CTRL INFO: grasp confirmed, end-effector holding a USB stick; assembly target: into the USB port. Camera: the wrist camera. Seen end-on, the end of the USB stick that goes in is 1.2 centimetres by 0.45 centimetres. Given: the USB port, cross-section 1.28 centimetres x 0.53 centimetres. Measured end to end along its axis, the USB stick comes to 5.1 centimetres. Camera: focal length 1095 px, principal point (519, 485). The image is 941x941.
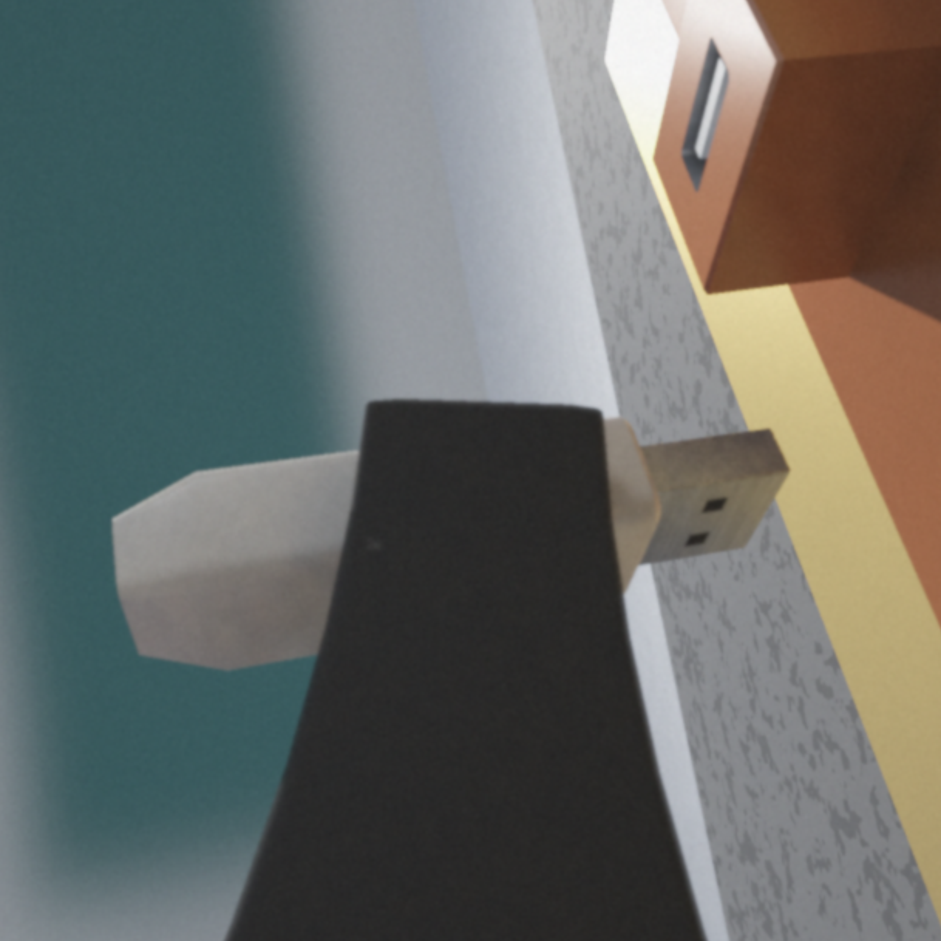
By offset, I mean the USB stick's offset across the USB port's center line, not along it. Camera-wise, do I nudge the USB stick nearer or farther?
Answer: farther

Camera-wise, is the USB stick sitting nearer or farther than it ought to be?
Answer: nearer

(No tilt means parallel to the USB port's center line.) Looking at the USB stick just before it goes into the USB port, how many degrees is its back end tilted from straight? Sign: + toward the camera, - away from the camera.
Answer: +5°

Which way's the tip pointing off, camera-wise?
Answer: Away from the camera.

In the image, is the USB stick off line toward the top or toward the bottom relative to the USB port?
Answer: Toward the bottom

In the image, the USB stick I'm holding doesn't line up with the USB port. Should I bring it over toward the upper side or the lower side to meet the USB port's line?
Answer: upper
